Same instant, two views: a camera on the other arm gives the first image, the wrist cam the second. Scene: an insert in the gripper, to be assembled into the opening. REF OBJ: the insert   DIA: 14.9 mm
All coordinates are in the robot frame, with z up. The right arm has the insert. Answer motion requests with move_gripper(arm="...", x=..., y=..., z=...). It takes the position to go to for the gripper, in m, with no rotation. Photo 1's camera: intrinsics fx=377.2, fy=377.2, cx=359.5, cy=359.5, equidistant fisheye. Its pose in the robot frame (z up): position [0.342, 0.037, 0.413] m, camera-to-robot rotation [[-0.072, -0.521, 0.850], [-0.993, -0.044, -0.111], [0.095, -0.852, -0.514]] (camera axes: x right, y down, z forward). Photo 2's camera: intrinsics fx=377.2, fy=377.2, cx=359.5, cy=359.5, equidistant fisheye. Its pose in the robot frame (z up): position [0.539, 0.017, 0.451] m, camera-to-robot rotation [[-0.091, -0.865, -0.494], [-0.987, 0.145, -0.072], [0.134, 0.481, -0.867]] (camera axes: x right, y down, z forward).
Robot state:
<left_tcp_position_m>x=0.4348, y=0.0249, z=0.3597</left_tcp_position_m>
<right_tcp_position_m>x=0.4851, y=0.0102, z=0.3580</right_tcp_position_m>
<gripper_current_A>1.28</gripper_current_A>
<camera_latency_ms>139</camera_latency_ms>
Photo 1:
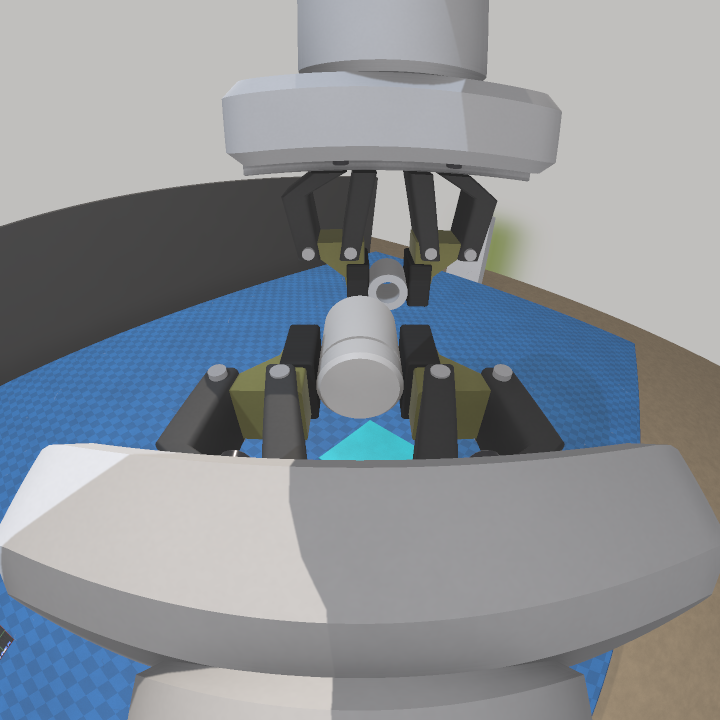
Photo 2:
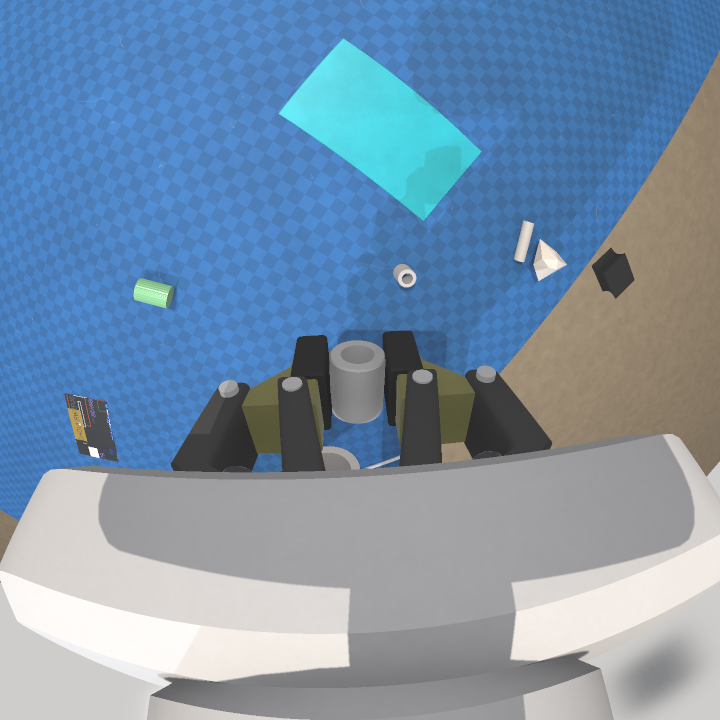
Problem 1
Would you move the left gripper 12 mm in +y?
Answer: move_gripper(arm="left", x=0.4348, y=0.0369, z=0.3597)
